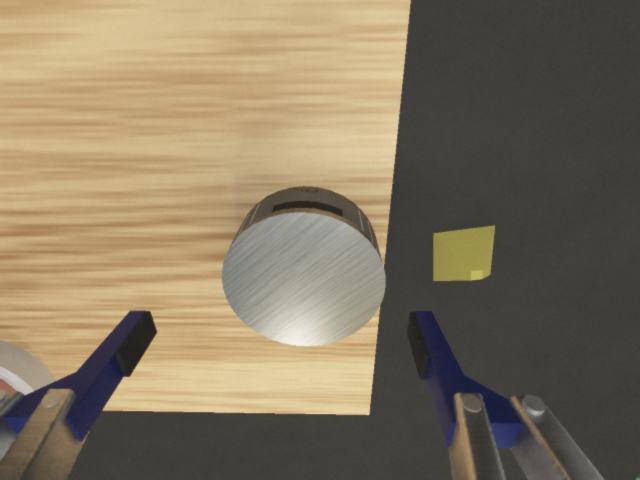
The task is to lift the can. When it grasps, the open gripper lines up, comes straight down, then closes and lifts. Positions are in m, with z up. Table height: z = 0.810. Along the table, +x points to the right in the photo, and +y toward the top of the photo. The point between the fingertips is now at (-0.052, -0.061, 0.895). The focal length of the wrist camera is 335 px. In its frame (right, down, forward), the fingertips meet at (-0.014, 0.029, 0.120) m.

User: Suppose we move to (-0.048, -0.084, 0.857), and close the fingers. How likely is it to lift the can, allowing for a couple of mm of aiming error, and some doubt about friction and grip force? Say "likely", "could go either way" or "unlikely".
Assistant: unlikely
